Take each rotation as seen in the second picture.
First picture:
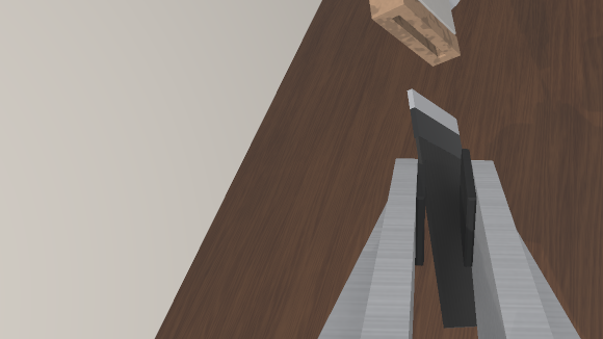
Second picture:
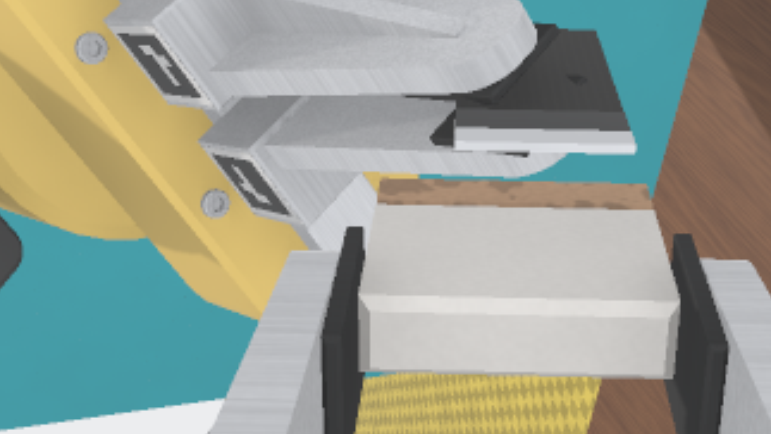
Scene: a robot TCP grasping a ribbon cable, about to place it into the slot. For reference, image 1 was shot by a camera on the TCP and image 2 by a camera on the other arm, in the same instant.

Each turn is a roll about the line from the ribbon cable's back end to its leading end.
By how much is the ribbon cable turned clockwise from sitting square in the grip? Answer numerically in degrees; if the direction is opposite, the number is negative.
29.7

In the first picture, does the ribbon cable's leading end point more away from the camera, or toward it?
Away

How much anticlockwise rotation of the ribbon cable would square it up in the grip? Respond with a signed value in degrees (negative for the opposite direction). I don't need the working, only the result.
29.7
